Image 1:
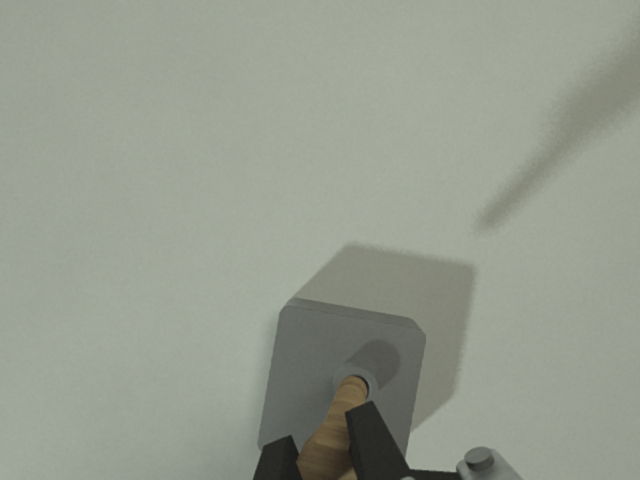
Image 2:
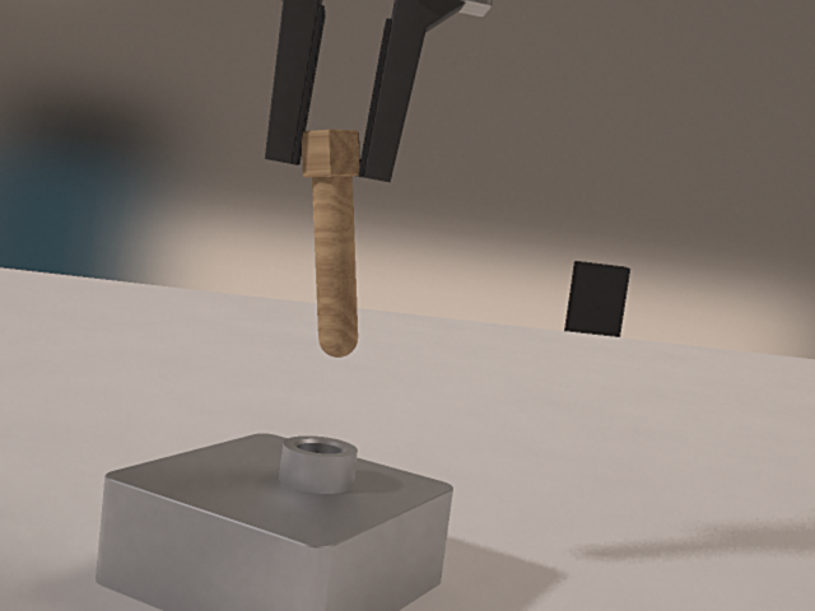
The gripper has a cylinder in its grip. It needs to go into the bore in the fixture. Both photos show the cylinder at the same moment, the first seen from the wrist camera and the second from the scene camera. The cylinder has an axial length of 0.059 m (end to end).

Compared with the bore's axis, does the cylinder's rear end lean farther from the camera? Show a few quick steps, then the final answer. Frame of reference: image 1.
Tip at (354,385)
50 mm back along its center line: (333,453)
If it were straight, that would be at (360,446)
The difference has a component of 5.7 px farther from the camera
At about 3.69 px/mm, that's 5.7 / 3.69 = 1.5 mm
Its rear end leans asin(1.5 / 50) = 2° that way, so its tip points closer to the camera
=> Yes

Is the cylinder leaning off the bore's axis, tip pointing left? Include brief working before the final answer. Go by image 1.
Tip at (354,385)
50 mm back along its center line: (333,453)
If it were straight, that would be at (360,446)
The difference has a component of 27.8 px left
At about 3.7 px/mm, that's 27.8 / 3.7 = 7.5 mm
Its rear end leans asin(7.5 / 50) = 9° that way, so its tip points right
=> No

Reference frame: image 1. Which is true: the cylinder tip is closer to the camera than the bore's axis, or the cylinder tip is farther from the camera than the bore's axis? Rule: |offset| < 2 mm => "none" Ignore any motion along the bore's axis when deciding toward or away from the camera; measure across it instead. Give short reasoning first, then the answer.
Image 1: tip at (354,385), bore at (355,390)
Image 2: tip at (339,357), bore at (320,446)
Let g be the gap along the axis, d the offset away from image 1's camera, and s the offset to the right in image 1
s ≈ -0.4 mm
In image 1 it looks -1.5 mm out along the axis: 0.32 g + 0.95 d = -1.5
In image 2 it looks 23.8 mm out along the axis: 0.96 g - 0.25 d - 0.07 s = 23.8
Solving: g = 22.4 mm, d = -9.1 mm
=> Closer
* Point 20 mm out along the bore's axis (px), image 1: (357,407)
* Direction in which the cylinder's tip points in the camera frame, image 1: [0.19, -0.06, 0.98]
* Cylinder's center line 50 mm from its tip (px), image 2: (331,167)
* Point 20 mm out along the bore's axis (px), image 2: (329,370)
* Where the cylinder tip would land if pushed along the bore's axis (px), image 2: (329,438)
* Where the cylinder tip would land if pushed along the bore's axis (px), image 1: (352,368)
